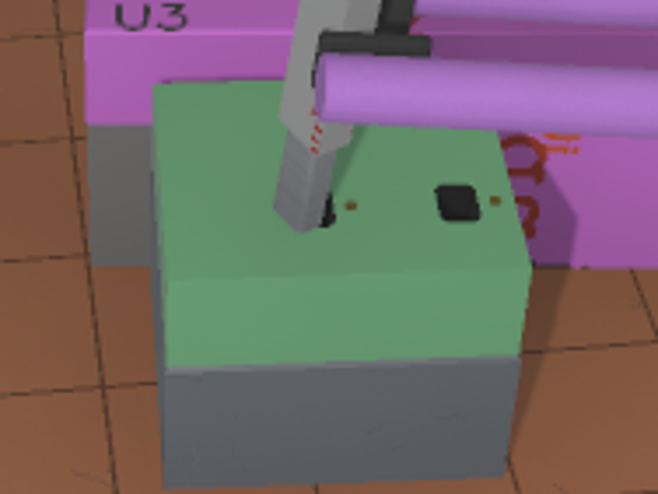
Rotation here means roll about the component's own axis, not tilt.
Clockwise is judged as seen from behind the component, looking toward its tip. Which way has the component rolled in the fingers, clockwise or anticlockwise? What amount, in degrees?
31.8° anticlockwise

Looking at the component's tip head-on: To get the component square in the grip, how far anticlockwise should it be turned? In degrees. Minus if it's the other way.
31.8
